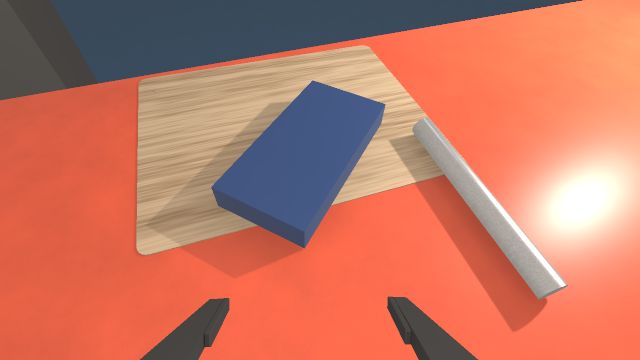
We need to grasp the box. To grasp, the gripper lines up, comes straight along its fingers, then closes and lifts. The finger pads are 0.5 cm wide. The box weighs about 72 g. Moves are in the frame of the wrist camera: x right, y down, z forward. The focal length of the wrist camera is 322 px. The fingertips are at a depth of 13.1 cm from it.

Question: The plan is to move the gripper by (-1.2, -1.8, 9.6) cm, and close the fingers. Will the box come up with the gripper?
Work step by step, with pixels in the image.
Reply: Open fingertips: (251, 225) and (342, 225)
Their height above the table: 1.4 cm
Way in: clear.
The fingers overlap it by 1.4 cm from their tips.
They meet a corner or a slope.
That's too steep for friction to hold.
Answer: No

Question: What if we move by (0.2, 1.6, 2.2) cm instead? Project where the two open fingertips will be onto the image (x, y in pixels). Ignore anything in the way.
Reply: (245, 318) and (380, 317)

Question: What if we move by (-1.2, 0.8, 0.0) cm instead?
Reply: (200, 322) and (358, 320)
